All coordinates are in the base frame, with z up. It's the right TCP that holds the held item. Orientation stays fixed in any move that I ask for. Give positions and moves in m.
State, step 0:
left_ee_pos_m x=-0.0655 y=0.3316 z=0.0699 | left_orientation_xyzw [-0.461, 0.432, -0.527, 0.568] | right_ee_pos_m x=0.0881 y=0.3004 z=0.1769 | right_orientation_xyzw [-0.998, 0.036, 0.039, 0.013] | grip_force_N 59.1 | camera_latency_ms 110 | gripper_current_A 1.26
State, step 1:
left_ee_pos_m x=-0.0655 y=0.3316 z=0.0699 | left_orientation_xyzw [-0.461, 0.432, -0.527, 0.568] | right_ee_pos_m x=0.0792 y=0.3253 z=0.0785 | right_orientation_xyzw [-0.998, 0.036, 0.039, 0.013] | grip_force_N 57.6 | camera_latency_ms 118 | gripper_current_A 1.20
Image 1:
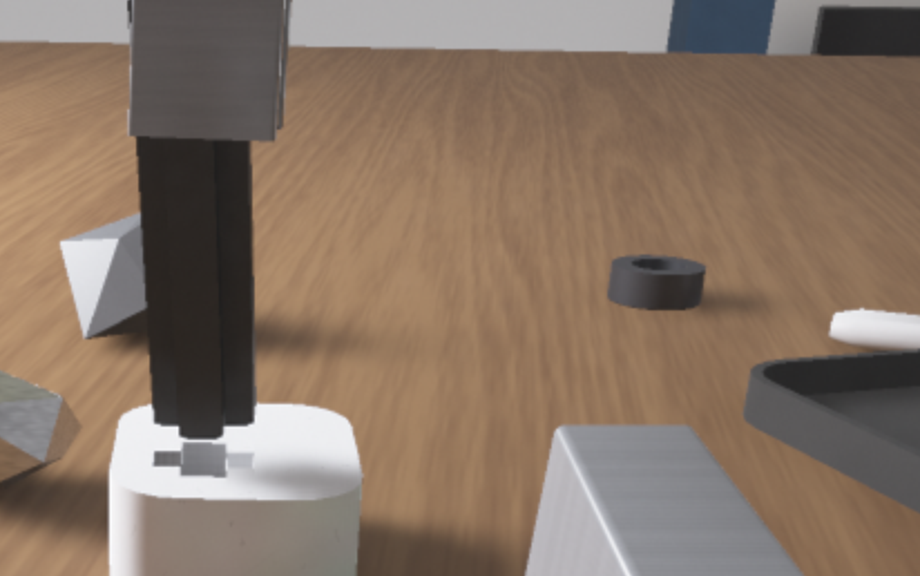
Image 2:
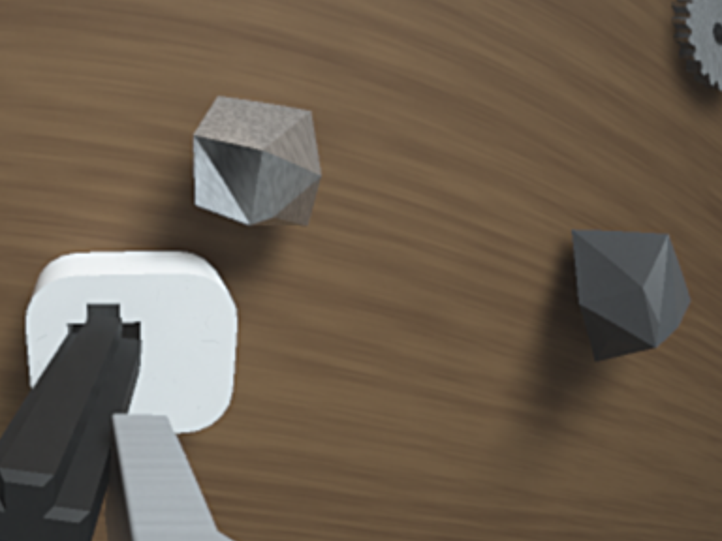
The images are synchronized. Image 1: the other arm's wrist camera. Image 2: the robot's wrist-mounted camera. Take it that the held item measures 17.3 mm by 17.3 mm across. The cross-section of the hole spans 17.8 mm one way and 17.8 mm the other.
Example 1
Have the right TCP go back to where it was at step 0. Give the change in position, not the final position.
x=0.0089 y=-0.0249 z=0.0984

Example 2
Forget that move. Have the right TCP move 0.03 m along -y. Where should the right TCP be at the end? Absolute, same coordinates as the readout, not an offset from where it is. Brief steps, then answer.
Now at x=0.0792 y=0.3253 z=0.0785
Move by x=0.0000 y=-0.0300 z=0.0000
x: 0.0792 + 0.0000 = 0.0792
y: 0.3253 - 0.0300 = 0.2953
z: 0.0785 + 0.0000 = 0.0785
Answer: x=0.0792 y=0.2953 z=0.0785
